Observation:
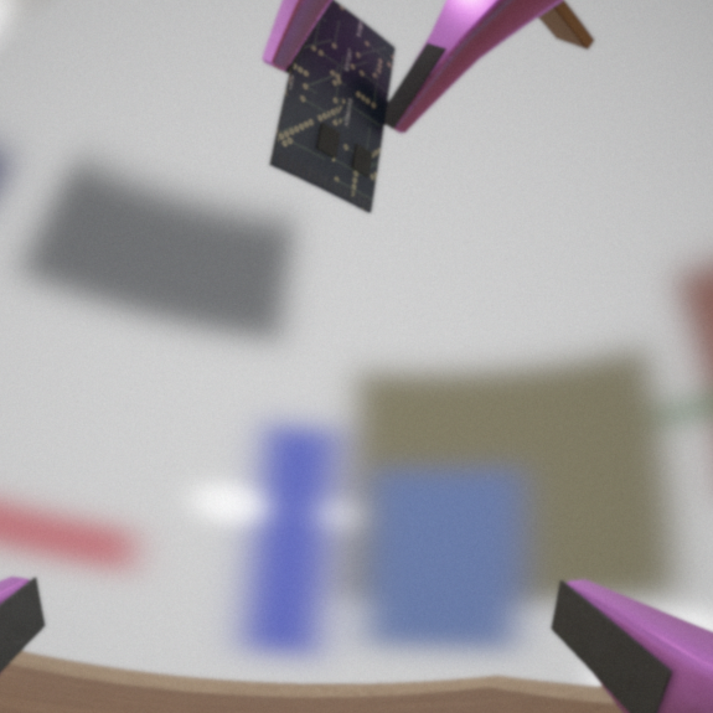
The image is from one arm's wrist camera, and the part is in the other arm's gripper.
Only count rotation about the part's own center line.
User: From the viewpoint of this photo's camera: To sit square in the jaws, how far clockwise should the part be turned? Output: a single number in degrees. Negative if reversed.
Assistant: -8

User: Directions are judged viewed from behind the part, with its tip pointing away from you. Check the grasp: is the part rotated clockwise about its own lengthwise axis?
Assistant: no

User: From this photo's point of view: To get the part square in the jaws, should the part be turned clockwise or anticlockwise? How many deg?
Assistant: anticlockwise, 8°
